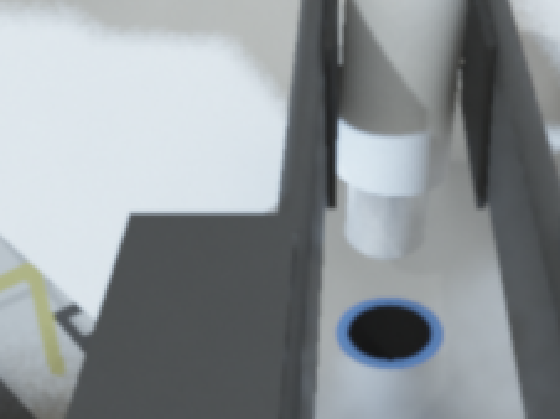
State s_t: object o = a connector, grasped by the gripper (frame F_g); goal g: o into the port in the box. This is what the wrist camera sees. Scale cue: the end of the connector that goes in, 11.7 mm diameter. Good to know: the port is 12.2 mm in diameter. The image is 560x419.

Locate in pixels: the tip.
(384,243)
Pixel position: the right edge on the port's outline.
(432,332)
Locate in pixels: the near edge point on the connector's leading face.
(384,260)
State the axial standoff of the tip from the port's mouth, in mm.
8 mm
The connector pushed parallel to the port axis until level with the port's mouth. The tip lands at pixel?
(383,285)
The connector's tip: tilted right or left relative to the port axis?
Left
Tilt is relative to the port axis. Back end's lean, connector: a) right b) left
a
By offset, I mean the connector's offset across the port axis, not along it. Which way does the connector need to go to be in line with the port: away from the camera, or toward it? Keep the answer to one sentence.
It needs to go toward the camera.
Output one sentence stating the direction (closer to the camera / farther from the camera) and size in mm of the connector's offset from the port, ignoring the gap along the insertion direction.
The connector is 11 mm farther from the camera.
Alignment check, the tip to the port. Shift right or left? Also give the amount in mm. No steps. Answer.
Right, 1 mm
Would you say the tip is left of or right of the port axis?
Left
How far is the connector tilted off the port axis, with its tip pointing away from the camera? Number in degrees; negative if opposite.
0
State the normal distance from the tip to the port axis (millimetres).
11 mm
